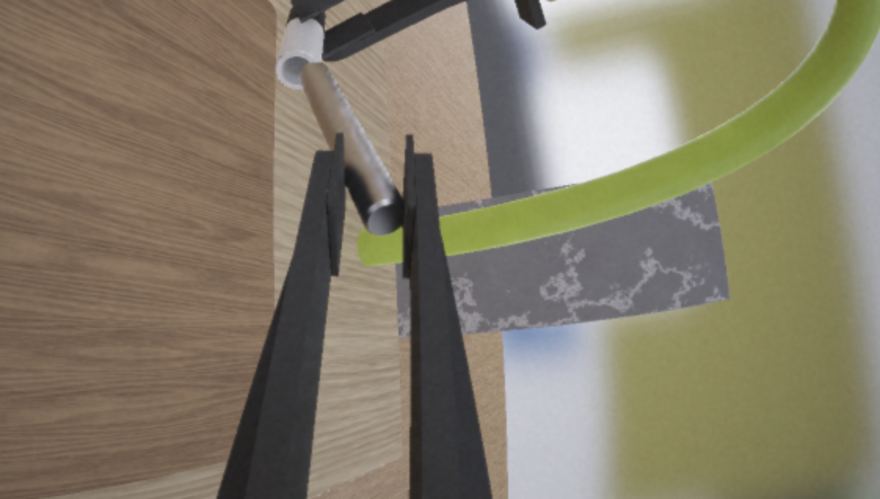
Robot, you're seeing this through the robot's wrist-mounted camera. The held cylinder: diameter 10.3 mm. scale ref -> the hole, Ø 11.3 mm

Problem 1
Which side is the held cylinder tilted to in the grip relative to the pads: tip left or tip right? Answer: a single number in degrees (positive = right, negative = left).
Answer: -19

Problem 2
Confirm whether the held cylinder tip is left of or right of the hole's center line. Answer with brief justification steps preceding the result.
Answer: Tip at (314, 75), hole at (297, 70)
Gap along the axis ≈ 10.8 mm
Pushed straight in, it lands at (315, 59)
Its miss has a component of 16.7 px right
Scale that way ≈ 2.9 px/mm
Offset = 16.7 / 2.9 = 5.8 mm
So: right

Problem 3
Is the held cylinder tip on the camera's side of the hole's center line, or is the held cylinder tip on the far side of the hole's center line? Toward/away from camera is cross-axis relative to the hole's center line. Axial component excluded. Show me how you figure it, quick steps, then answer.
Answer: Tip at (314, 75), hole at (297, 70)
Gap along the axis ≈ 10.8 mm
Pushed straight in, it lands at (315, 59)
Its miss has a component of 13.9 px towards the camera
Scale that way ≈ 2.53 px/mm
Offset = 13.9 / 2.53 = 5.5 mm
So: camera's side

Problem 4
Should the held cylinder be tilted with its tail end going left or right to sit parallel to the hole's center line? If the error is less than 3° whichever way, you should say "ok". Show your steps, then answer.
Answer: Tip at (314, 75)
50 mm back along its center line: (356, 158)
If it were straight, that would be at (302, 174)
The difference has a component of 51.1 px right
At about 4.01 px/mm, that's 51.1 / 4.01 = 12.7 mm
Its tail end leans asin(12.7 / 50) = 15° that way, so its tip points left
So: left

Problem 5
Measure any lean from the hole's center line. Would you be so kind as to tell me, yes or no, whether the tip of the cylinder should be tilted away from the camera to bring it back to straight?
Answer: No

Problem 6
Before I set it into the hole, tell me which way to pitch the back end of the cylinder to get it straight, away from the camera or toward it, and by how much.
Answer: Away from the camera by 7°
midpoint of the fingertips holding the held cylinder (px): (374, 171)
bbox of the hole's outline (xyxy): [281, 56, 313, 84]
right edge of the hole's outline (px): (313, 73)
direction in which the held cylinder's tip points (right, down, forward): [-0.28, -0.55, 0.79]
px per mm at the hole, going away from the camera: 2.5
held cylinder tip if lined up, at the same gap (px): (294, 86)
